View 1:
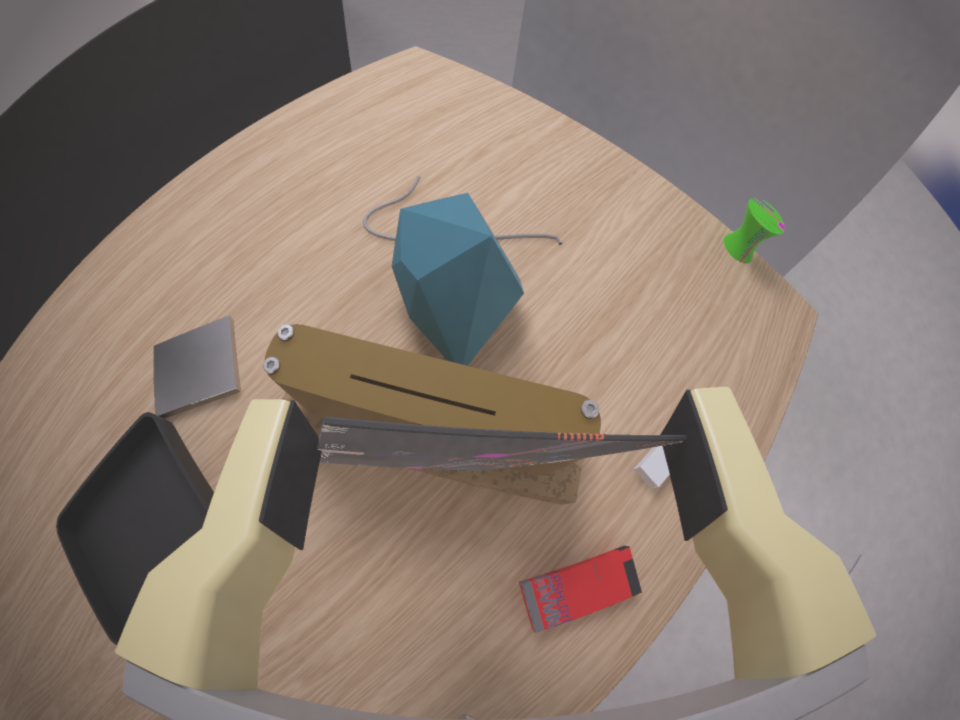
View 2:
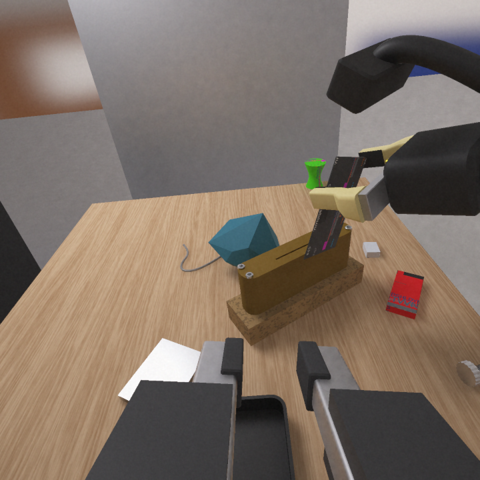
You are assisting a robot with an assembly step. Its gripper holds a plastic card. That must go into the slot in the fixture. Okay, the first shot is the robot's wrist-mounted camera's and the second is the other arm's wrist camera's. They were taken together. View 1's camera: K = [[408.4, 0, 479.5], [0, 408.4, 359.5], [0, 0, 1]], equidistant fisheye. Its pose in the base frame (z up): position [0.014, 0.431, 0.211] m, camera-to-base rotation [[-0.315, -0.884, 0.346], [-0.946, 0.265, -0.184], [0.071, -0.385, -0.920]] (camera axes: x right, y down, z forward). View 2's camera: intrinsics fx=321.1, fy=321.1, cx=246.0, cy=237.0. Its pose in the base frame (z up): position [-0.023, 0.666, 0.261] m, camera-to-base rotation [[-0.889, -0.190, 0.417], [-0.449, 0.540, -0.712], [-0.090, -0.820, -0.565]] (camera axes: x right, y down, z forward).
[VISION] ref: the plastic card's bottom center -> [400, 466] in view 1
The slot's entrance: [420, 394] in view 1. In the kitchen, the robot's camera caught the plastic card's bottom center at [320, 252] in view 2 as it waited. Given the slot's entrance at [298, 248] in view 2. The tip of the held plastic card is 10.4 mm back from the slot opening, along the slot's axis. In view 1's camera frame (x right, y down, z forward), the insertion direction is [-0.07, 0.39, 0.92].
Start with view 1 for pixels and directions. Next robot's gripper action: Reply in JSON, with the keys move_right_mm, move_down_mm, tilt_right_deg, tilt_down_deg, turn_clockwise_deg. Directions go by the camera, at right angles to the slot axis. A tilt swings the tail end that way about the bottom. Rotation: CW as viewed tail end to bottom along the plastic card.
{"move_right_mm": 4.6, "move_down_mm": -27.3, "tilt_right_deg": -19, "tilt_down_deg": -4, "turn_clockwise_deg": 15}
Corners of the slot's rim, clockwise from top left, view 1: [352, 374], [494, 411], [493, 415], [351, 378]
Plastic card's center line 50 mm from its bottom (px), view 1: [454, 456]
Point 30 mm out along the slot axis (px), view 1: [414, 363]
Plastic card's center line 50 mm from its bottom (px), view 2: [338, 200]
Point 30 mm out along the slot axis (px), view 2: [298, 222]
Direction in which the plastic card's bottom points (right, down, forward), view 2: [-0.20, 0.89, 0.40]
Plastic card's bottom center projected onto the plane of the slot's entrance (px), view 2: [319, 262]
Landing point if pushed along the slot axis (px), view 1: [404, 470]
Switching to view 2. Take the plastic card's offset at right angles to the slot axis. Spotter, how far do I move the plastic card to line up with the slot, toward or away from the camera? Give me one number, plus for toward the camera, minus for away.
-20 mm
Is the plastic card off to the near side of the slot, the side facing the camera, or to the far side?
near
